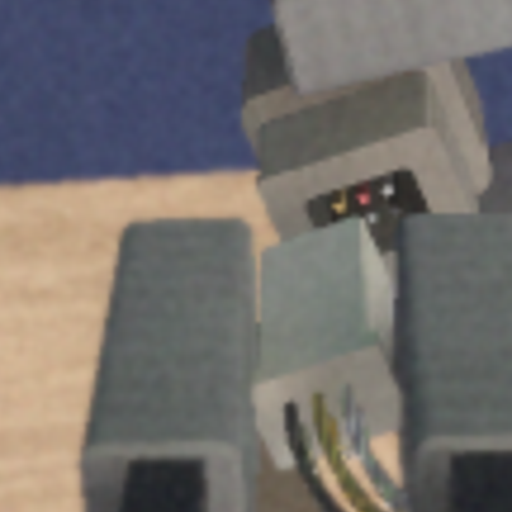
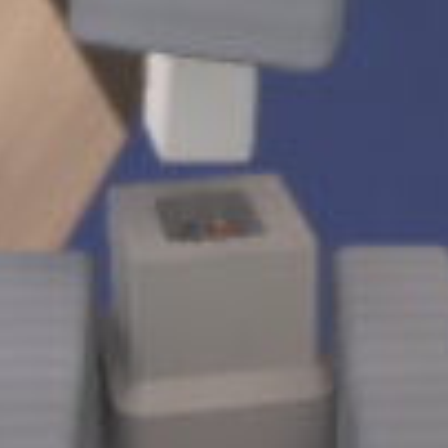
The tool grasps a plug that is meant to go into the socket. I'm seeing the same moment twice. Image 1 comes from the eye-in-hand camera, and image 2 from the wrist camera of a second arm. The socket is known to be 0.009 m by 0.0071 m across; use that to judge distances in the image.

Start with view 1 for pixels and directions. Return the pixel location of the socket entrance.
(371, 218)
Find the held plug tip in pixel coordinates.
(324, 265)
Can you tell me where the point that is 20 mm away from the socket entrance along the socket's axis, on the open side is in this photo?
(381, 380)
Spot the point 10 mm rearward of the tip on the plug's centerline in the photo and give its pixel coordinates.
(325, 334)
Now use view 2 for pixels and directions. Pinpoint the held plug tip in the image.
(196, 141)
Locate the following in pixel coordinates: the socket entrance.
(207, 215)
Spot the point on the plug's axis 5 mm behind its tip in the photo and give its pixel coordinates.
(201, 75)
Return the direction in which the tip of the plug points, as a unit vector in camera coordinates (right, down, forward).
[-0.08, 0.93, 0.36]
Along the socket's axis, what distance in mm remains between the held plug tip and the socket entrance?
4.2 mm
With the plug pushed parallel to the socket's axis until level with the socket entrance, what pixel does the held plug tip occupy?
(198, 195)
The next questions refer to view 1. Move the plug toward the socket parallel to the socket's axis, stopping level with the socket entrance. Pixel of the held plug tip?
(324, 234)
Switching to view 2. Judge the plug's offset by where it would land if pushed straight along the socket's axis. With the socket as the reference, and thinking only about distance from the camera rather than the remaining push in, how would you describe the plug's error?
Further from the camera than the target
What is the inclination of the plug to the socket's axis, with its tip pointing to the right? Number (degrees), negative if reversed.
-5.4
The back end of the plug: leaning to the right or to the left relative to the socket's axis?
Right
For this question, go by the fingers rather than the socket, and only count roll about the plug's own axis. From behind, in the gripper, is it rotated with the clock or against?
against
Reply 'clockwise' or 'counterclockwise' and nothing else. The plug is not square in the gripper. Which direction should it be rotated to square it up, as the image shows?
clockwise
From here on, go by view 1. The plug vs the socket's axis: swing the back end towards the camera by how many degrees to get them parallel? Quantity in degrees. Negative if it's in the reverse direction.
-5.5
